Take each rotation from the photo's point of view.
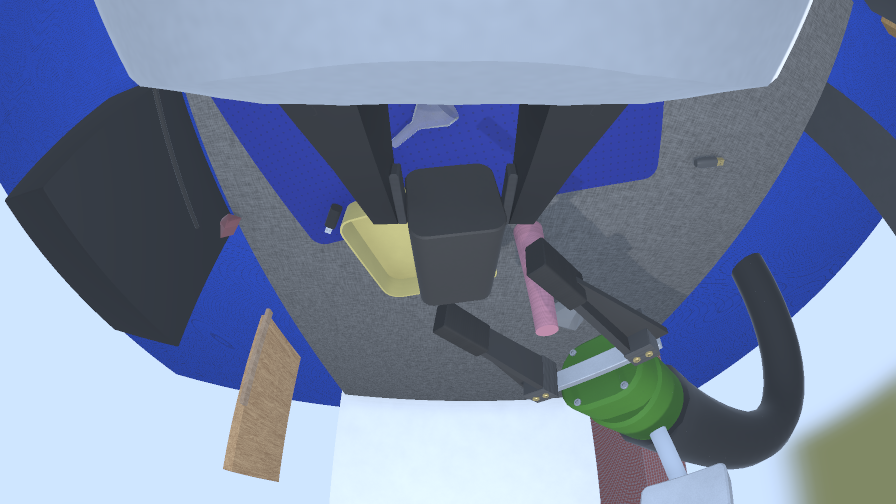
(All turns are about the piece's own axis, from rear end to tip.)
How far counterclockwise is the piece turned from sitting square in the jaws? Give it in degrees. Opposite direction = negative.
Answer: +8.1
